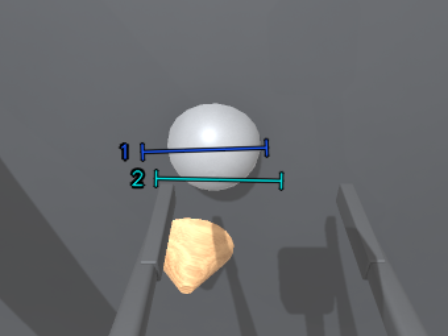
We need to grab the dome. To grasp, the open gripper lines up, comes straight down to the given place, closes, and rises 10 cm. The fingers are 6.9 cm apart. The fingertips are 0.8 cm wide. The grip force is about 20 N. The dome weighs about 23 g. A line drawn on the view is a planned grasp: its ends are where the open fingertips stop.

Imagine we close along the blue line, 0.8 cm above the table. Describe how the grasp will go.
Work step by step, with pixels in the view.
Open fingertips: (142, 152) and (266, 147)
Way in: clear.
The fingers overlap it by 1.9 cm from their tips.
Width at the pads: 4.9 cm
Once gripped, the pads press on it about 20° from head-on.
Weight: about 23 g
Center of mass: (213, 154), 0.2 cm horizontally from the middle of where it's gripped
The pads can hold that.
Answer: It's held firmly, and lifts cleanly.
